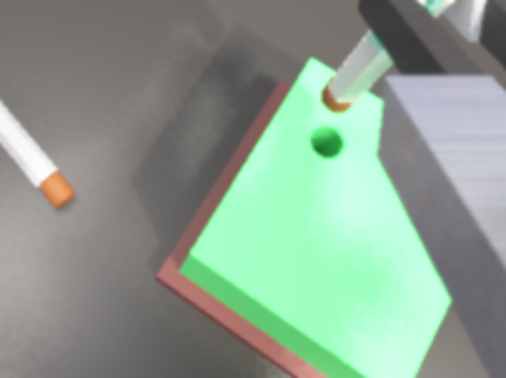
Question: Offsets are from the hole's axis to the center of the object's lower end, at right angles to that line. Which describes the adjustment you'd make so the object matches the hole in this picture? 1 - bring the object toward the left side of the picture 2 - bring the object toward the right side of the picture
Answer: 2
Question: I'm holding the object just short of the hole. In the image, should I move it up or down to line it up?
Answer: down
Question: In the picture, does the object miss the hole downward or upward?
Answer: It misses upward in the picture.
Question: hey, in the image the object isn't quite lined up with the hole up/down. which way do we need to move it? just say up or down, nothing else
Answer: down
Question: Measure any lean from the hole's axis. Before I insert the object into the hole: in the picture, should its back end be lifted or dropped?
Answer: Lifted
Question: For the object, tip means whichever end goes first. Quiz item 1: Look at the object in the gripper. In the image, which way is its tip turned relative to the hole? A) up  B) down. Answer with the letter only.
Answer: A
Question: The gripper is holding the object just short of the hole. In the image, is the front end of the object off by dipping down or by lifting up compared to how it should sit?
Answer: up
